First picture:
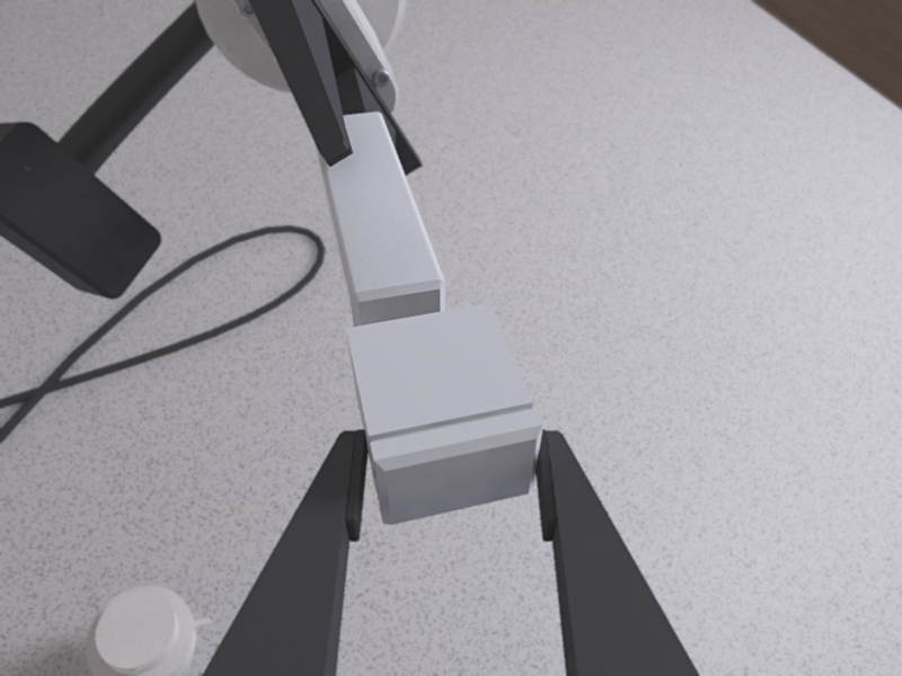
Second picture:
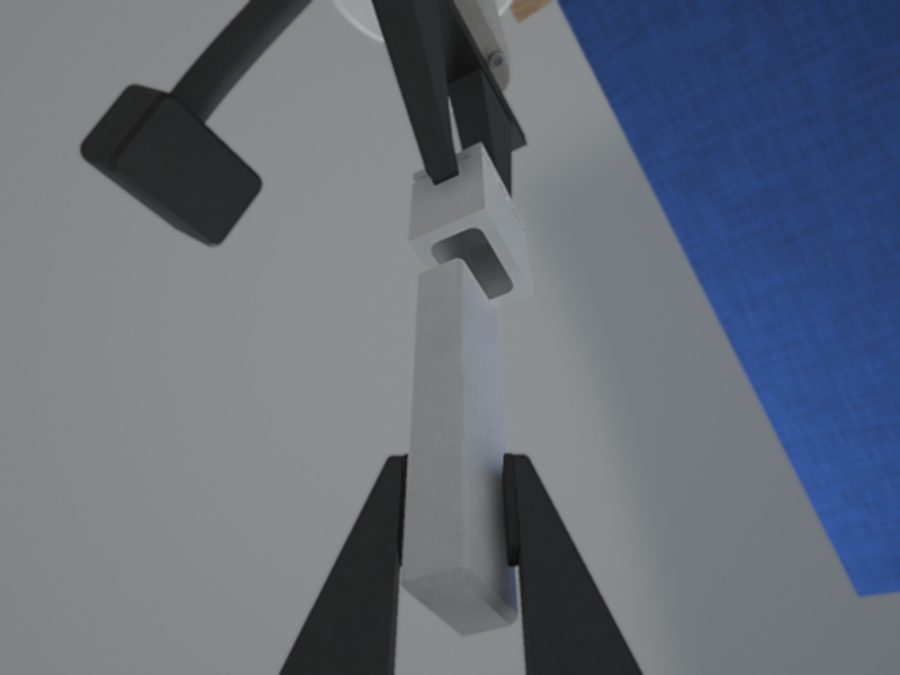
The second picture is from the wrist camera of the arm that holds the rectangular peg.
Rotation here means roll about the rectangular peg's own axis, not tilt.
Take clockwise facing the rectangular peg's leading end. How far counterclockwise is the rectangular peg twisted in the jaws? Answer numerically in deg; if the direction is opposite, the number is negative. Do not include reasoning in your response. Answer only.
-27

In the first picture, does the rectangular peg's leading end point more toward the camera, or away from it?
Toward
